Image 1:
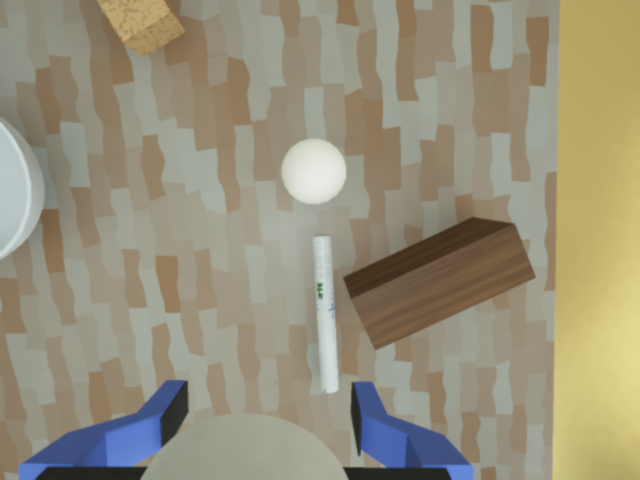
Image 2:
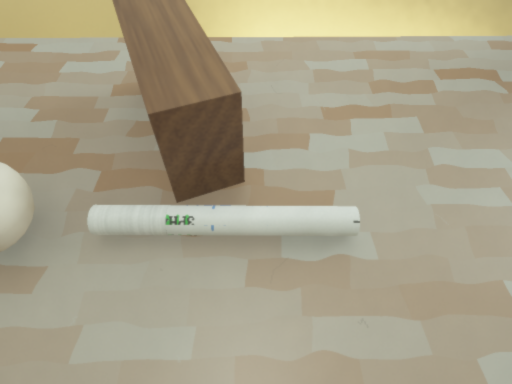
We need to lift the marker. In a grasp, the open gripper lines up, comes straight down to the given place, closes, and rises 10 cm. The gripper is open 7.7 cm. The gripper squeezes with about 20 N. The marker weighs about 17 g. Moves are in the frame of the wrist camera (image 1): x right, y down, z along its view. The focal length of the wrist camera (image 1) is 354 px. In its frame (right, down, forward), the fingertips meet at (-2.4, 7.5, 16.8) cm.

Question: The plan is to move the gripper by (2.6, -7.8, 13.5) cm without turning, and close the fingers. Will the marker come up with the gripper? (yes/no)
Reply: yes

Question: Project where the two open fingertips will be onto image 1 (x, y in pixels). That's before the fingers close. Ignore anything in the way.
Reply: (277, 234) and (367, 236)

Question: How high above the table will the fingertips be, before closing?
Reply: 0.8 cm

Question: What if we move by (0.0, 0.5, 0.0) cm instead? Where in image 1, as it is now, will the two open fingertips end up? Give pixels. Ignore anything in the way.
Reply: (188, 405) and (350, 406)

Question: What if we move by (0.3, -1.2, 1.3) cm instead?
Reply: (203, 362) and (354, 363)
